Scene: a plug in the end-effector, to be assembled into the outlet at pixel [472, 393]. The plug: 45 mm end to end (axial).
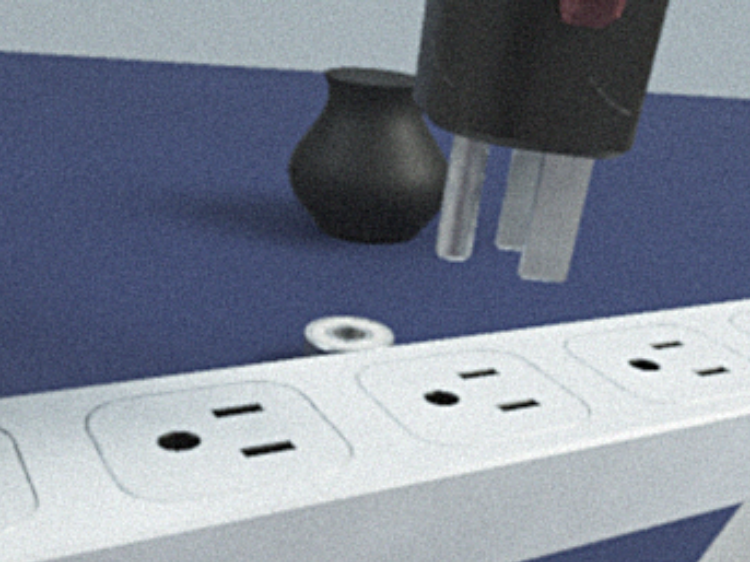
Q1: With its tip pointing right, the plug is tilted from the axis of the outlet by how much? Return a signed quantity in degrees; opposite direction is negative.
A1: -4
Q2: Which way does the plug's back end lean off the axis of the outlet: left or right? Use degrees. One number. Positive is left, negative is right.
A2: -4
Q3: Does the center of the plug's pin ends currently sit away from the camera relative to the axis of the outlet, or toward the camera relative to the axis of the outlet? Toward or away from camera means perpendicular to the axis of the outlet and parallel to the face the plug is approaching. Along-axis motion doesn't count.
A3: toward
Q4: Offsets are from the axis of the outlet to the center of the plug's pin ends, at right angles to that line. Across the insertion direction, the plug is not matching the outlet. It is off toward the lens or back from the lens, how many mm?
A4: Toward the lens, 15.3 mm.
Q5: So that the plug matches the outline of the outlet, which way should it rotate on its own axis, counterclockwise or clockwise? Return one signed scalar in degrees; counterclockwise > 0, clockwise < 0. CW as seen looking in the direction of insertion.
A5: 19
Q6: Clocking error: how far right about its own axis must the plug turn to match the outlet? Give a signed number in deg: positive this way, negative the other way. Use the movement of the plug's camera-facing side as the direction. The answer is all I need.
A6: 19
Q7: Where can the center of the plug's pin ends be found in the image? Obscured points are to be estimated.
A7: (493, 260)
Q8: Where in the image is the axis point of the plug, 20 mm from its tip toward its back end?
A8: (523, 105)
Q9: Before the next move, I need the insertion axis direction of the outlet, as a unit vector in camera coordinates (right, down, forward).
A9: [-0.10, 0.83, 0.55]
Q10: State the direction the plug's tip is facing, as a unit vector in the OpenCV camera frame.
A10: [-0.16, 0.83, 0.53]
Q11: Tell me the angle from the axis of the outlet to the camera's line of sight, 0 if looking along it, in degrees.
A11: 65°
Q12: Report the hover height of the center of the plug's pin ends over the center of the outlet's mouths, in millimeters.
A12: 27.6 mm
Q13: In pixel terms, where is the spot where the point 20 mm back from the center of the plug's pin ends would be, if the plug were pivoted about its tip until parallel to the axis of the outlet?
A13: (513, 104)
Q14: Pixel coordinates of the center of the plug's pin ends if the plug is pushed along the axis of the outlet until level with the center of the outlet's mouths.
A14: (470, 436)
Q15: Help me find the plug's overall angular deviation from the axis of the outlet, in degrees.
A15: 4°
